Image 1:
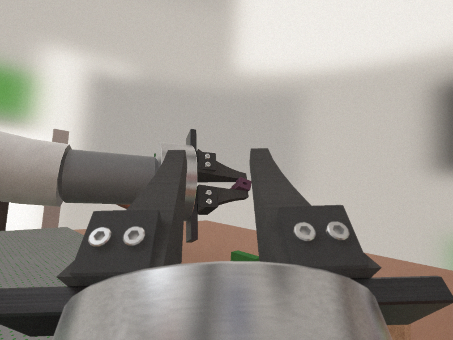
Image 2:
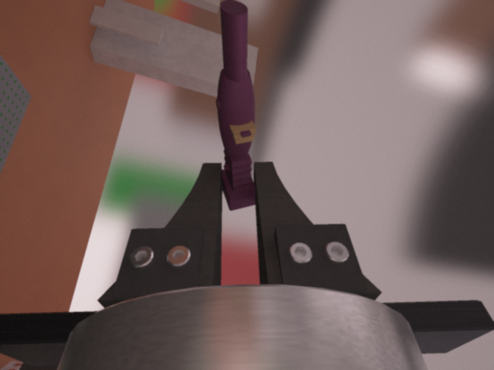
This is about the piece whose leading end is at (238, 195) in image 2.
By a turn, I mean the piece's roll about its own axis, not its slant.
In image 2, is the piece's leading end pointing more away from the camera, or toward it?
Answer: away
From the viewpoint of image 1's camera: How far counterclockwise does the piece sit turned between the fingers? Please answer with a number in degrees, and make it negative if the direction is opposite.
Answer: -16
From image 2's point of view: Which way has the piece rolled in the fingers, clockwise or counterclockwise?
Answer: counterclockwise
